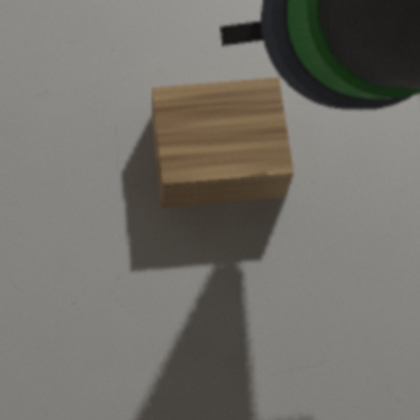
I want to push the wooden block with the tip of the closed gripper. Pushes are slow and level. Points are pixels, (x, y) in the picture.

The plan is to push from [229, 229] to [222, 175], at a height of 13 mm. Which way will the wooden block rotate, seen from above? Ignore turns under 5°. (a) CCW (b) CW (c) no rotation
c
